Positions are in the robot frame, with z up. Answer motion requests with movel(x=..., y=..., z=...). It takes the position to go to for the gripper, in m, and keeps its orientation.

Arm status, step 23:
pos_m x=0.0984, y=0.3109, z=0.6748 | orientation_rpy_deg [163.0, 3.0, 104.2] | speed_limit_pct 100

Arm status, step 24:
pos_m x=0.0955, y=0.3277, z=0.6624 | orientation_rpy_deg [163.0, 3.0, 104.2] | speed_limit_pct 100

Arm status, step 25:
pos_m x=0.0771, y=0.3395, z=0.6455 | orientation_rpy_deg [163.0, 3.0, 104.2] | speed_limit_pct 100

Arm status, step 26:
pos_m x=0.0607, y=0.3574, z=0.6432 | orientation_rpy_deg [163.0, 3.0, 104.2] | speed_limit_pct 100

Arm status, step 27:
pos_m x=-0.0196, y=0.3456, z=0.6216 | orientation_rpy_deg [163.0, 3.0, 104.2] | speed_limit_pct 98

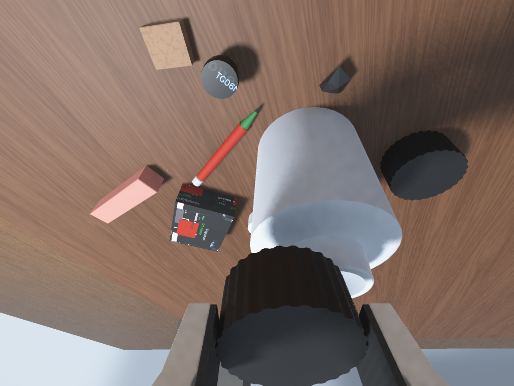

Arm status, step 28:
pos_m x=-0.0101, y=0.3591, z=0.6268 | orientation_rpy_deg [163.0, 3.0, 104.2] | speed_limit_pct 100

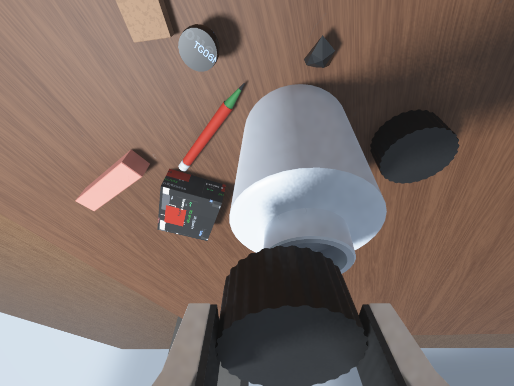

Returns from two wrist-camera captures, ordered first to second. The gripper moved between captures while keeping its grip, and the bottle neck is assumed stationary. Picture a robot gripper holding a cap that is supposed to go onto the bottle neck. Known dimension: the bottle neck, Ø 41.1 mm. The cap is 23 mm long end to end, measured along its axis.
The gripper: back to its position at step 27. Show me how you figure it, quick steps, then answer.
Now at x=-0.0101, y=0.3591, z=0.6268
Move by x=-0.0095, y=-0.0135, z=-0.0052
x: -0.0101 - 0.0095 = -0.0196
y: 0.3591 - 0.0135 = 0.3456
z: 0.6268 - 0.0052 = 0.6216
Answer: movel(x=-0.0196, y=0.3456, z=0.6216)

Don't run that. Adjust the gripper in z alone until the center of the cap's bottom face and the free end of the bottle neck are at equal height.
movel(x=-0.0101, y=0.3591, z=0.6128)
